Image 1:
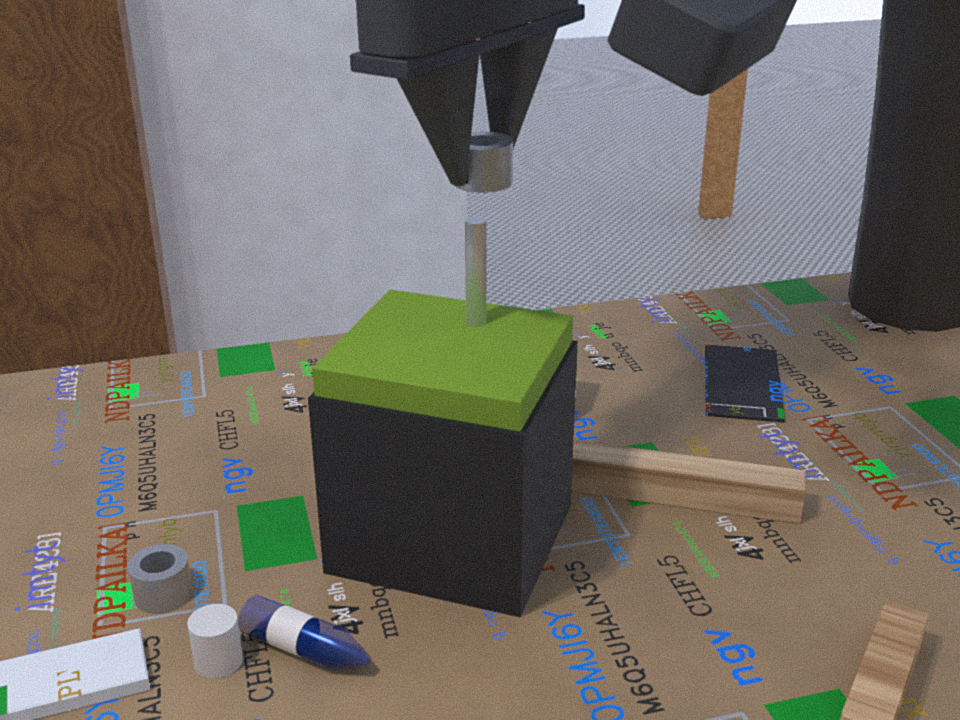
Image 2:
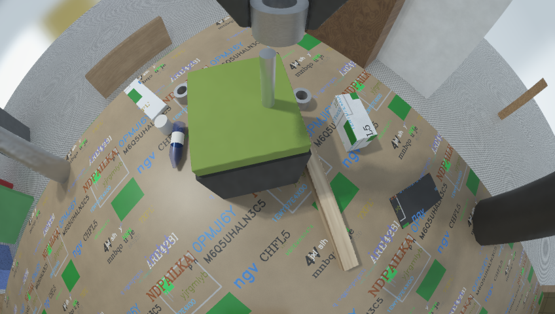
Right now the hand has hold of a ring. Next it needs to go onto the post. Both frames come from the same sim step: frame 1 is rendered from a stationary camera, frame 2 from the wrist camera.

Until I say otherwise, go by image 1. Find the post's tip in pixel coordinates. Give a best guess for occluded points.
(475,220)
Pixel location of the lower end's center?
(482,182)
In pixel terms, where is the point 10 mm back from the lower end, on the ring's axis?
(482,157)
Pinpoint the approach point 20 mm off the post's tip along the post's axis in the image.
(475,170)
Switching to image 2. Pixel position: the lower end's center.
(278,32)
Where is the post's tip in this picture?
(267,53)
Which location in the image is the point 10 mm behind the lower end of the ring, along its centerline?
(278,13)
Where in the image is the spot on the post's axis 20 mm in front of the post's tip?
(267,20)
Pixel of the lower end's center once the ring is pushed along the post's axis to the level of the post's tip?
(277,53)
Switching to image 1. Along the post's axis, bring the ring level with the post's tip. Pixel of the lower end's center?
(482,216)
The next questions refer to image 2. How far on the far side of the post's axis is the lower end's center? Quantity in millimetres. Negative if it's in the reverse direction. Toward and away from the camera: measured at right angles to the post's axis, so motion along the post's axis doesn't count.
0
